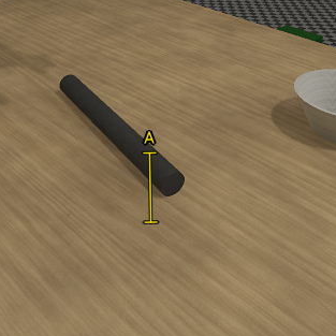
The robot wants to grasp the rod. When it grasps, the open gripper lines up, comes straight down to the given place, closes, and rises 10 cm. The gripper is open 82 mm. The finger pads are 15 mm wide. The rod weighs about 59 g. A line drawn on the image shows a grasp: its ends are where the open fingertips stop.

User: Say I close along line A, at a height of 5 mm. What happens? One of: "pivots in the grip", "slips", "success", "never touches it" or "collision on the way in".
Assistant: collision on the way in
